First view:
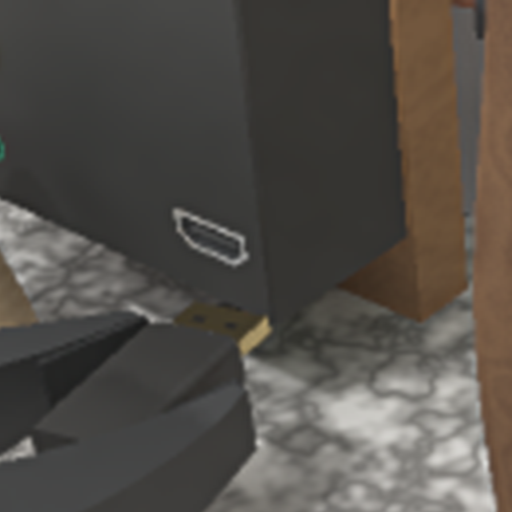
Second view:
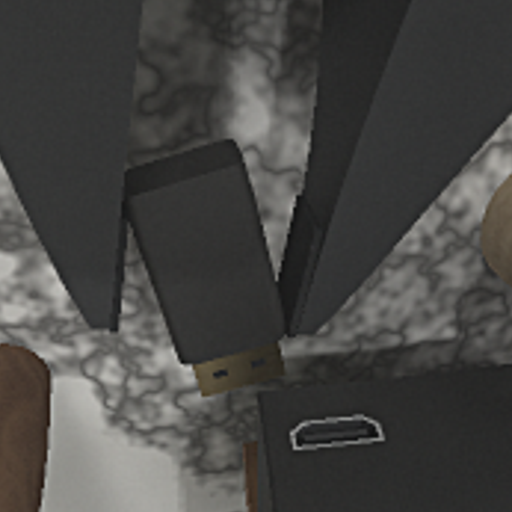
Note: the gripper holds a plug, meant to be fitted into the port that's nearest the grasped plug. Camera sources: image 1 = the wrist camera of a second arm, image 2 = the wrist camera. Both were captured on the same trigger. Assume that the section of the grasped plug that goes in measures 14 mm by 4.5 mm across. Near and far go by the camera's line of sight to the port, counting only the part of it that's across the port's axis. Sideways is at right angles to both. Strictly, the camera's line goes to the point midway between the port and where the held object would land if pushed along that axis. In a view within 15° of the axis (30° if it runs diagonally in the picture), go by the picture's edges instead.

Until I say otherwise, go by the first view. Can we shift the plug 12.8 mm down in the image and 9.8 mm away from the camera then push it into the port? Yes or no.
No. That move goes the wrong way. Swing the plug's tail end 7 degrees up in the image and 7 degrees away from the camera, pivoting on its tip. Twist it 5 degrees clockwise, as seen from its tail end. Move the plug 12.8 mm up in the image and 9.8 mm away from the camera. Then slide it straight in.
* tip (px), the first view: (233, 320)
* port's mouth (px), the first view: (211, 239)
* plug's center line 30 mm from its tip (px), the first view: (117, 428)
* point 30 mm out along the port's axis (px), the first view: (73, 325)
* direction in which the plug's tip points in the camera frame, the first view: [0.51, -0.48, 0.72]
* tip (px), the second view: (242, 378)
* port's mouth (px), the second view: (336, 431)
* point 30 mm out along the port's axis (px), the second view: (347, 287)
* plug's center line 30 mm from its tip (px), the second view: (196, 223)
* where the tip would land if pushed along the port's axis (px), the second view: (243, 426)
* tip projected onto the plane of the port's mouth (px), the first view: (283, 287)
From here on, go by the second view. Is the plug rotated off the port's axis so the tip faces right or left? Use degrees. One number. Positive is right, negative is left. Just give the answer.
+10
